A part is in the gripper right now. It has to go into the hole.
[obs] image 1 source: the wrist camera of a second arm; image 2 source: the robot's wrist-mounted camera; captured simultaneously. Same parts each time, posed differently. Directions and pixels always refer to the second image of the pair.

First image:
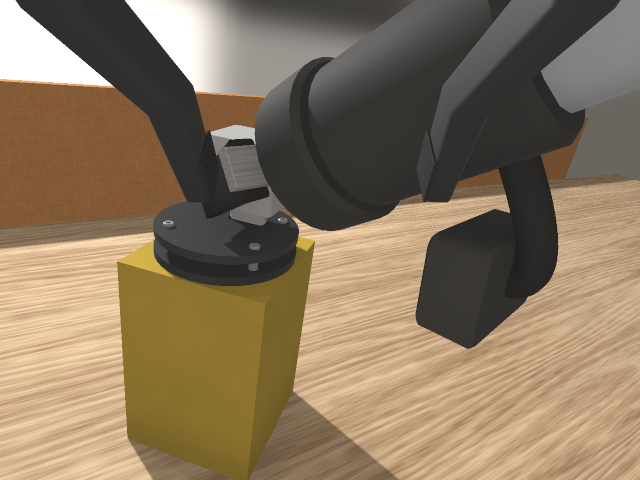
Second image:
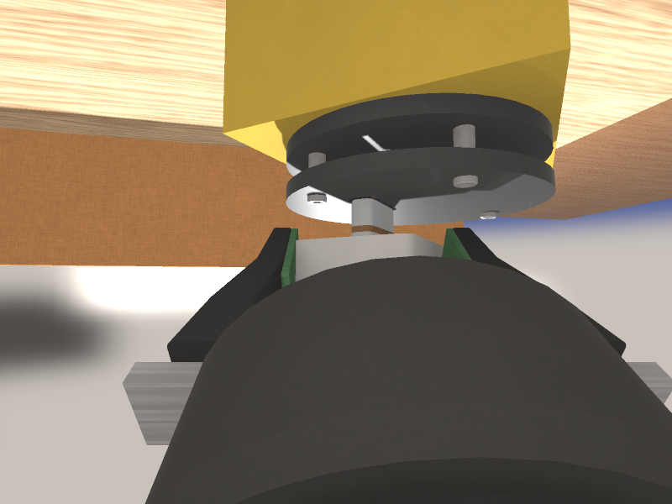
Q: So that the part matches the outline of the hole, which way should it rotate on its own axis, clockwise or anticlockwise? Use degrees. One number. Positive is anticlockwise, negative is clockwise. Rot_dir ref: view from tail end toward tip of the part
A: 0

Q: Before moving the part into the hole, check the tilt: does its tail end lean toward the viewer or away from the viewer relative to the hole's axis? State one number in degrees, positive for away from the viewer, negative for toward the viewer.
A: 0

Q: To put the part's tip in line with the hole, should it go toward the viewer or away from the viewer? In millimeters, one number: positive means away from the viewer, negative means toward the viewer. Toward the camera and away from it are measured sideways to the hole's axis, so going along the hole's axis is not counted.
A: 0.0
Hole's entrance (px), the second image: (373, 204)
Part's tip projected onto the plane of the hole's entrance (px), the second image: (373, 204)

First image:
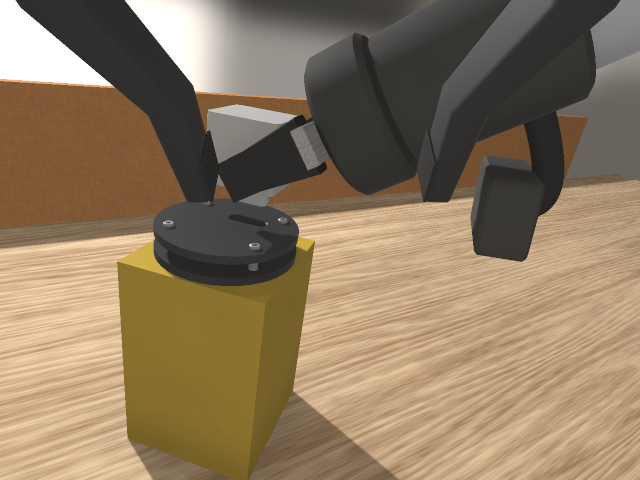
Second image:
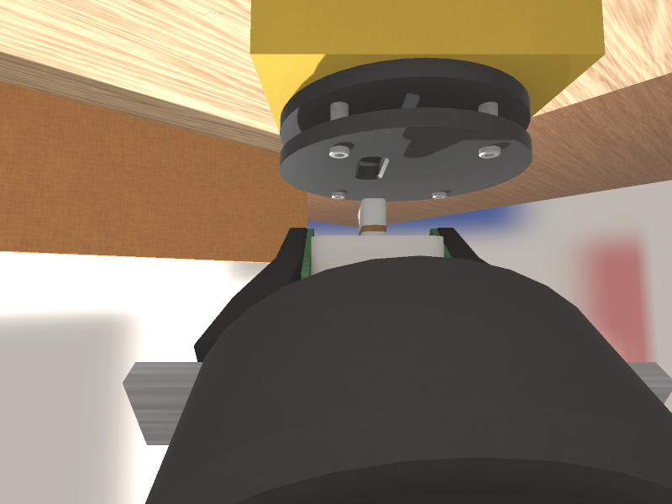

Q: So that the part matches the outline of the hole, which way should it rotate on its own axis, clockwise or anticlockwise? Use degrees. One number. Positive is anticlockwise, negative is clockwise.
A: 0

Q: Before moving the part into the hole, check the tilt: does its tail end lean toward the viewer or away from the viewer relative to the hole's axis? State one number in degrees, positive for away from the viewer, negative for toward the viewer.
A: 0

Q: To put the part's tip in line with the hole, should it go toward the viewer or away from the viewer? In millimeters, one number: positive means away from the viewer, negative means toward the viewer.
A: 0.0
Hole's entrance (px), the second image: (370, 169)
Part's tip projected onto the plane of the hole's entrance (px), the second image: (370, 169)

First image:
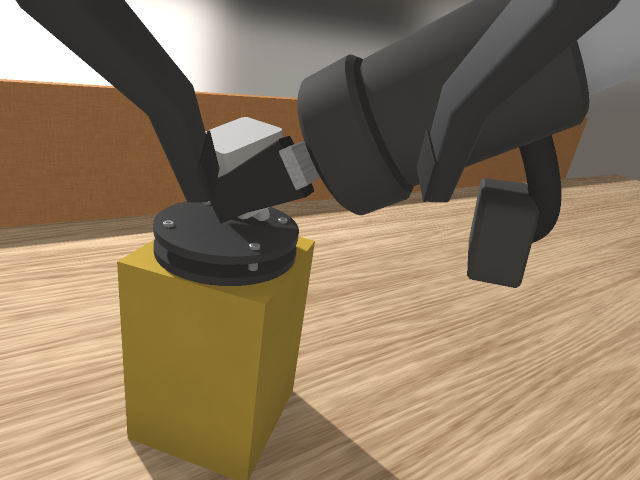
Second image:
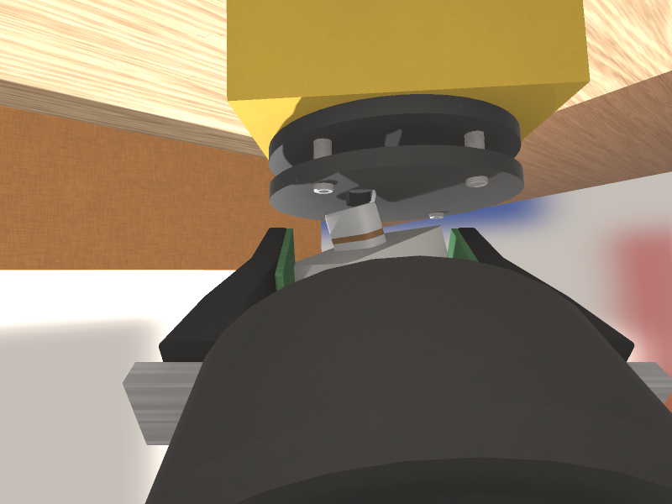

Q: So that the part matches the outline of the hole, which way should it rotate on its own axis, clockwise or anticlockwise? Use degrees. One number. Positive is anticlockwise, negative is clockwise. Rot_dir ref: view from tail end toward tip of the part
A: 34

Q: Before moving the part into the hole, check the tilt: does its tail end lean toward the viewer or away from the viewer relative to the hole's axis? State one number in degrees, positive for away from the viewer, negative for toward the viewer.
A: 13

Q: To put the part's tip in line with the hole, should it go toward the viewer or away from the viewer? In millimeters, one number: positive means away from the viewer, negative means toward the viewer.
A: 3.4
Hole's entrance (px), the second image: (360, 198)
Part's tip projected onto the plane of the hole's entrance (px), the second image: (347, 196)

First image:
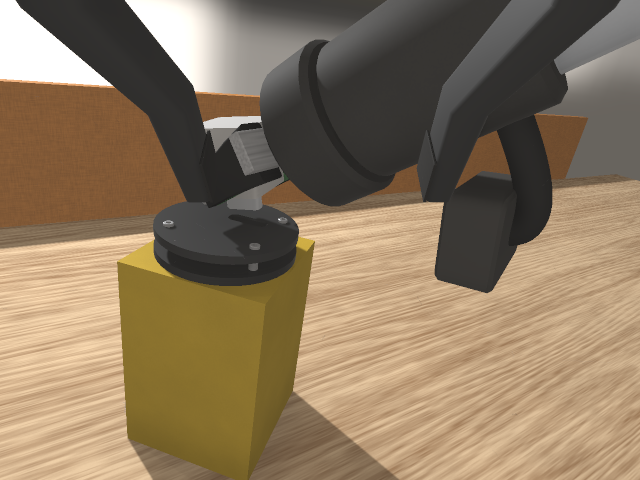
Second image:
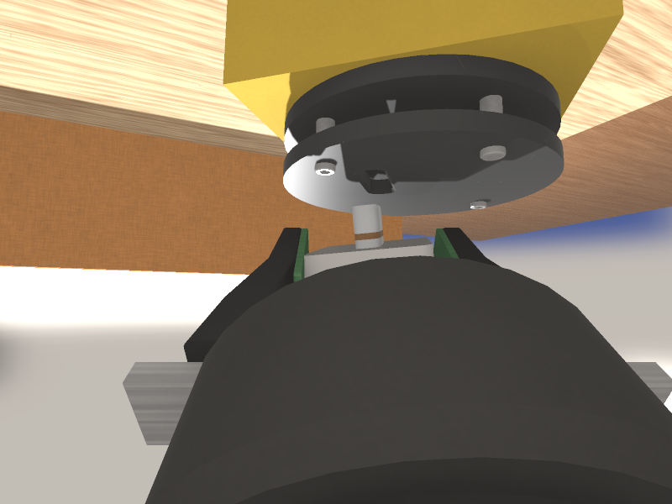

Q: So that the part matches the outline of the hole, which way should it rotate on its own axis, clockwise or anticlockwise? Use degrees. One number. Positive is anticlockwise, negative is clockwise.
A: 5

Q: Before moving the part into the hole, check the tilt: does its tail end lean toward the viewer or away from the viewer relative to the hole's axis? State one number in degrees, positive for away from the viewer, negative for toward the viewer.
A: 11

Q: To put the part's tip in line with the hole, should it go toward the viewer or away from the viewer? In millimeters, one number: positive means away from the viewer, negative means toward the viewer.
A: -4.6
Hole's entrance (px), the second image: (376, 183)
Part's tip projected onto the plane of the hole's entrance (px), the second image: (367, 187)
